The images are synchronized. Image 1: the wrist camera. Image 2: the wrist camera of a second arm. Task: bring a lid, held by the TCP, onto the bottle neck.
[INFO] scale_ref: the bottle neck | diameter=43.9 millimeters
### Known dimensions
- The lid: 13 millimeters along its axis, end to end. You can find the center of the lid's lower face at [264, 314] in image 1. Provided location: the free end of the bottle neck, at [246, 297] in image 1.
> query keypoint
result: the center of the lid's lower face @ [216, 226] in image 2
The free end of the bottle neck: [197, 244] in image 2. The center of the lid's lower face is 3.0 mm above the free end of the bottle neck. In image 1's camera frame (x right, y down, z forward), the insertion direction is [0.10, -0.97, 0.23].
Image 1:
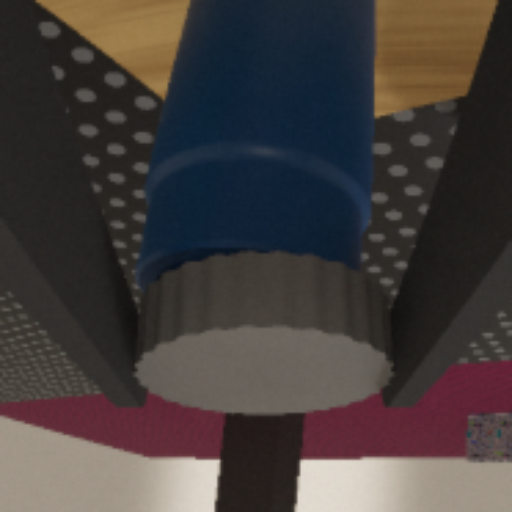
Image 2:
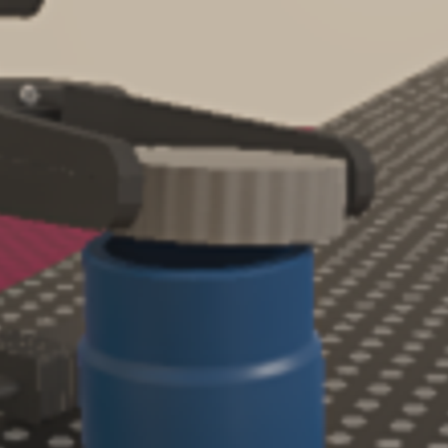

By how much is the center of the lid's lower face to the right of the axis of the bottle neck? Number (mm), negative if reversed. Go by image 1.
3.9
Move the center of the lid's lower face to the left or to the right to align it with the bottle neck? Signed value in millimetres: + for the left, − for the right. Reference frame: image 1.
3.9
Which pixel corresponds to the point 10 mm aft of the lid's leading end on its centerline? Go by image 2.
[218, 174]
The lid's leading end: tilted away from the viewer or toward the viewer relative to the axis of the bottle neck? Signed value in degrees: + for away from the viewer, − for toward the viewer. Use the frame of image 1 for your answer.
4
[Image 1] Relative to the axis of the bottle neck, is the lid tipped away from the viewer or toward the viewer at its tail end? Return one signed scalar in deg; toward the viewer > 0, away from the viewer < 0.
4
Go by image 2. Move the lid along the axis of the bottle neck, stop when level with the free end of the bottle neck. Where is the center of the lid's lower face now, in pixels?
[216, 242]
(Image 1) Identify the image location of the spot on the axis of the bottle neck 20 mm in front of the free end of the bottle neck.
[234, 396]
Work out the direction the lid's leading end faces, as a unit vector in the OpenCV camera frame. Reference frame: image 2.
[-0.04, 1.00, -0.09]
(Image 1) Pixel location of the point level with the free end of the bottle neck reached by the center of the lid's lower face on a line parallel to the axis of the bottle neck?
[265, 300]
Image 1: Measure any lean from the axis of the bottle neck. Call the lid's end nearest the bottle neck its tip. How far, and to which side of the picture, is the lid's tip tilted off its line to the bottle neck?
6° to the left
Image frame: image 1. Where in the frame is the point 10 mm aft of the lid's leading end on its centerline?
[264, 362]
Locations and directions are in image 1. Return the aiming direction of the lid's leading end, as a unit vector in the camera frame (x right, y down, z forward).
[0.00, -0.96, 0.29]
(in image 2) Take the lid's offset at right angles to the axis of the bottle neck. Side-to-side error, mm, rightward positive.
3.6 mm
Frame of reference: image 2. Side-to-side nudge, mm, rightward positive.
-3.6 mm
